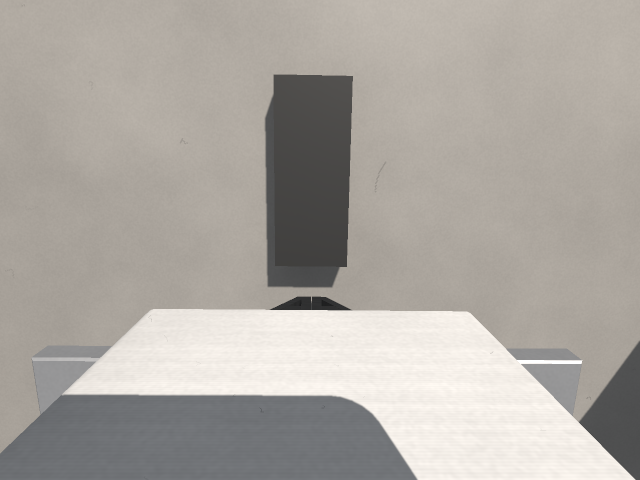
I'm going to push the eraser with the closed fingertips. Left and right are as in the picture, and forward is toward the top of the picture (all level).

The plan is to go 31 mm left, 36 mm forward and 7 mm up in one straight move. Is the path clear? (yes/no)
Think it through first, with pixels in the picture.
Path of the gripper's tip: (311, 302) to (215, 207)
Height above the table: 4 mm to 11 mm
After 19 mm, a finger hits the eraser at (283, 265).
Answer: no
